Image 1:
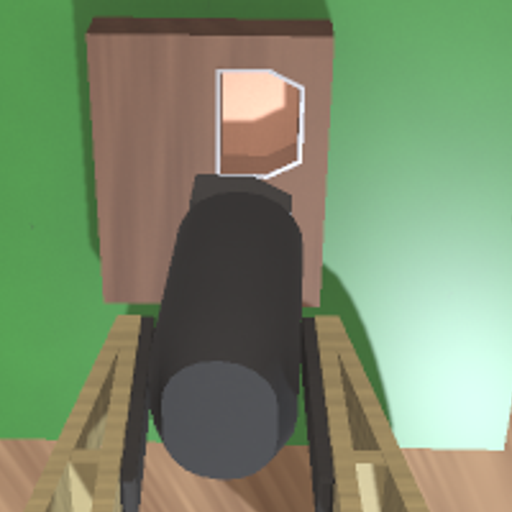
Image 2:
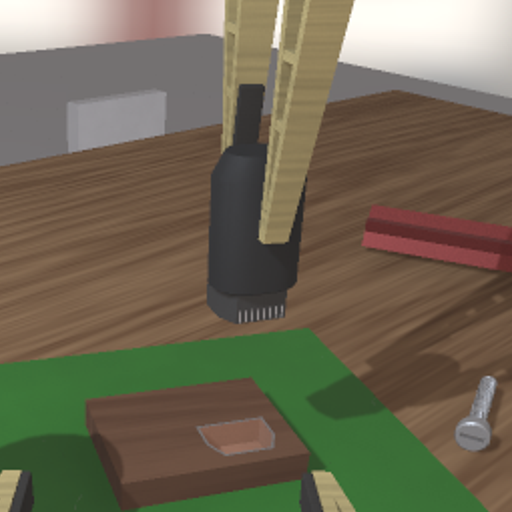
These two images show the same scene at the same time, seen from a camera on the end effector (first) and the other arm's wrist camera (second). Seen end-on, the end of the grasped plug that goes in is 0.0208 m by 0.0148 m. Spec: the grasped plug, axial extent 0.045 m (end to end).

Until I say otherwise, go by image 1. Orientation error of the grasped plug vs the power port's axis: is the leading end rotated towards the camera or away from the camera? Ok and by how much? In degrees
towards, 1 degree

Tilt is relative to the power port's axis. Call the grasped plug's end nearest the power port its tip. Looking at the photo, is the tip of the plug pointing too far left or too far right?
It's pointing too far right.

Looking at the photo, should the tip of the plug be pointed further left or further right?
It should be pointed further left.

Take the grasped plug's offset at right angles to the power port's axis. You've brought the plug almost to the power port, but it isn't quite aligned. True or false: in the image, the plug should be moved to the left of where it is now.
False

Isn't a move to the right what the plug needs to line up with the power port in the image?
Yes
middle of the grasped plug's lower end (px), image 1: (243, 233)
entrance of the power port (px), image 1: (259, 125)
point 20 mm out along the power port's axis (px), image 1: (259, 171)
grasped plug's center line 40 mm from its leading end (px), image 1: (222, 397)
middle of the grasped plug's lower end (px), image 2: (249, 310)
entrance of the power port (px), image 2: (239, 436)
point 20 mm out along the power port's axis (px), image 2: (245, 381)
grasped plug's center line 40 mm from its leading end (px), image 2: (259, 169)
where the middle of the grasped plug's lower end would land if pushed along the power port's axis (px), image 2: (236, 432)
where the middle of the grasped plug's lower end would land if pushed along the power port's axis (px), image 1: (247, 125)
